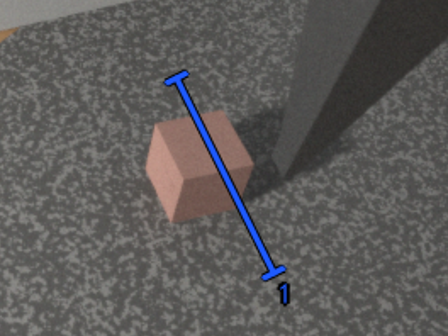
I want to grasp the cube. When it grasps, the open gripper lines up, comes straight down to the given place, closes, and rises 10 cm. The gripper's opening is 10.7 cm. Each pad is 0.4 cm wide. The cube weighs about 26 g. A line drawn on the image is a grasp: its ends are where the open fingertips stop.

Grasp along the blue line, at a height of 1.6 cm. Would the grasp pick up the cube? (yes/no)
yes
